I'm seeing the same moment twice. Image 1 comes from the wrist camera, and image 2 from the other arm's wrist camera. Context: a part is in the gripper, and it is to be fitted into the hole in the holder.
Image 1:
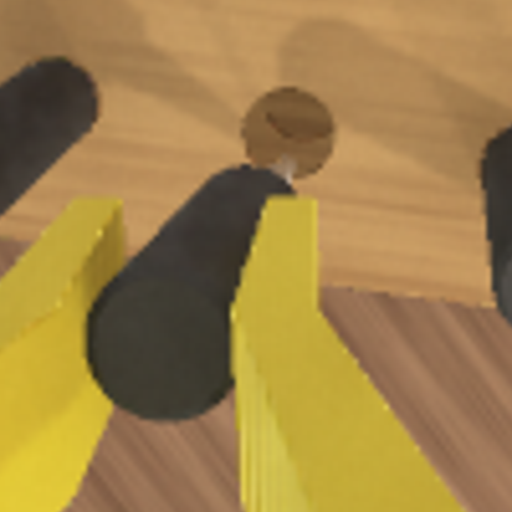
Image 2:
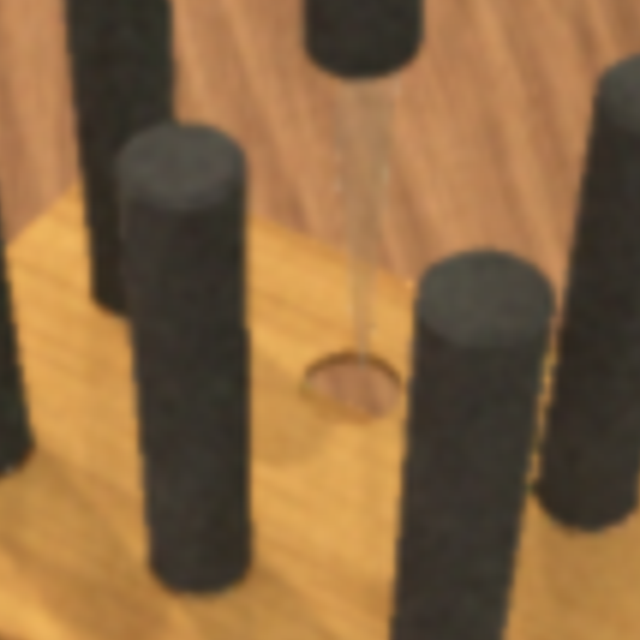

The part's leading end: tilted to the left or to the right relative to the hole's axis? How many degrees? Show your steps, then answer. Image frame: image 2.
Leading end at [362, 367]
50 mm back along its center line: [363, 66]
If it were straight, that would be at [378, 43]
The difference has a component of 14.4 px to the left
At about 9.19 px/mm, that's 14.4 / 9.19 = 1.6 mm
Its back end leans asin(1.6 / 50) = 2° that way, so its leading end points to the right
So: right, 2°
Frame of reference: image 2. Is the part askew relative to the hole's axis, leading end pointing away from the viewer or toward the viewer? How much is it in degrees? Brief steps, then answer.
If it were straight, the part would be seen about 45° from end-on
It's seen about 40° from end-on
Its back end leans 45 - 40 = 5° toward the viewer, so its leading end points away from the viewer
So: away, 5°
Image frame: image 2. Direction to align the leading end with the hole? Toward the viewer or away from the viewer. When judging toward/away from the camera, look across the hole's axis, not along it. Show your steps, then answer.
Image 2: leading end at [362, 367], hole at [350, 387]
Image 1: leading end at [289, 161], hole at [288, 134]
Let g be the gap along the axis, d the offset away from image 2's camera, and s the offset to the right in image 2
s ≈ 1.4 mm
In image 2 it looks 2.7 mm out along the axis: 0.69 g + 0.72 d = 2.7
In image 1 it looks 1.7 mm across the axis (right is positive): 0.74 d - 0.68 s = 1.7
Solving: g = 0.2 mm, d = 3.6 mm
So: toward
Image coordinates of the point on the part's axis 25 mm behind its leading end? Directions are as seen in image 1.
[272, 185]
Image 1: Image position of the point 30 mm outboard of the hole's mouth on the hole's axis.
[267, 180]
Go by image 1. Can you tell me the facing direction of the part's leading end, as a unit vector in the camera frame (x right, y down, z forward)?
[-0.01, -0.14, 0.99]
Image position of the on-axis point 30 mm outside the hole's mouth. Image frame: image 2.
[358, 208]
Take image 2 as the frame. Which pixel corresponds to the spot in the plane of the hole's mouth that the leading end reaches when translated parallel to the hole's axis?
[362, 368]
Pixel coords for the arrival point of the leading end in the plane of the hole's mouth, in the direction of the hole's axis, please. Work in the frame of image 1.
[289, 160]
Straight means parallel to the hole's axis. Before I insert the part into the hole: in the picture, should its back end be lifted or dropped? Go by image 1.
Dropped
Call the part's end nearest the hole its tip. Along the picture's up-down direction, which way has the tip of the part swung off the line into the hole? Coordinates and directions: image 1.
Downward
